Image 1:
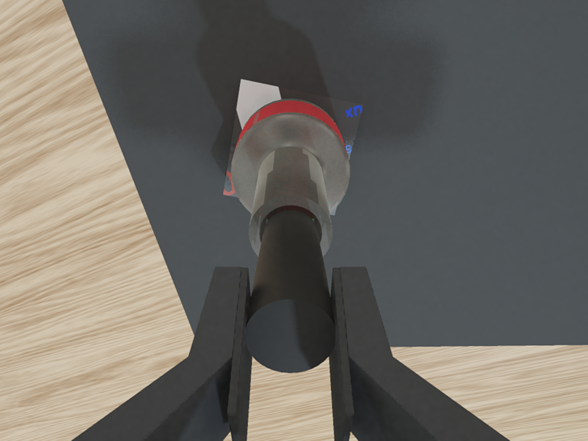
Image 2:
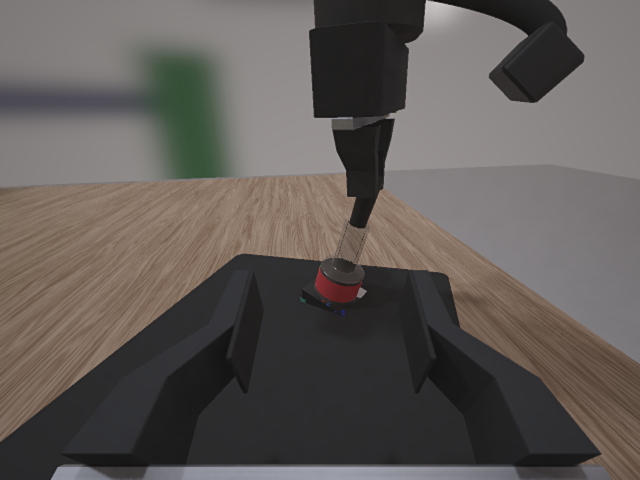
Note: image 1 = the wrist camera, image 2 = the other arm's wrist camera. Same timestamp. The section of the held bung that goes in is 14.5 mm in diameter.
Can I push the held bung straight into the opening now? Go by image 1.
Yes. It's lined up and straight, so slide it straight in.

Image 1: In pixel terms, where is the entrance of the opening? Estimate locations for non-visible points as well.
(290, 234)

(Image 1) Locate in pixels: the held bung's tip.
(290, 234)

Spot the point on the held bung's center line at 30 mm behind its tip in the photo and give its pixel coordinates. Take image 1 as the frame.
(290, 307)

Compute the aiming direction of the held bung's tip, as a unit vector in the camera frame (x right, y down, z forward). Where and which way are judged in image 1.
[0.00, -0.42, 0.91]

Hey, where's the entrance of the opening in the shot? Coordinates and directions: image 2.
(357, 224)

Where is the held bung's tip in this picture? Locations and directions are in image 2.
(357, 224)

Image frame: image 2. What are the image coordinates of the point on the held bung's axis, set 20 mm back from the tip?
(365, 200)

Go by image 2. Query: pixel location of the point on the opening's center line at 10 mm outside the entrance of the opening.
(361, 212)

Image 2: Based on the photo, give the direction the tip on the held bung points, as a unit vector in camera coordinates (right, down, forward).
[-0.24, 0.82, 0.52]

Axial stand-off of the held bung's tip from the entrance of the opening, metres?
0.000 m

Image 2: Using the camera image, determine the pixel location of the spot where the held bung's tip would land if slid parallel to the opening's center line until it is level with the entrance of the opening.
(357, 224)

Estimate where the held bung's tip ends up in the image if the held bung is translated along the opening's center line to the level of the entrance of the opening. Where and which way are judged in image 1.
(290, 234)
